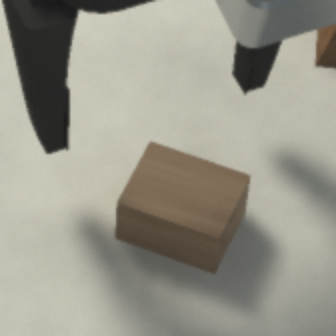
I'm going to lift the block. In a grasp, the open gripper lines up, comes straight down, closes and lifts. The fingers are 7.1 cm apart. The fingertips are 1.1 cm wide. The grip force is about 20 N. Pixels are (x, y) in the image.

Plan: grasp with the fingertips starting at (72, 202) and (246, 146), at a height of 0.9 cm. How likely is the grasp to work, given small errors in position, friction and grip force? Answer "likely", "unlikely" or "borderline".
unlikely
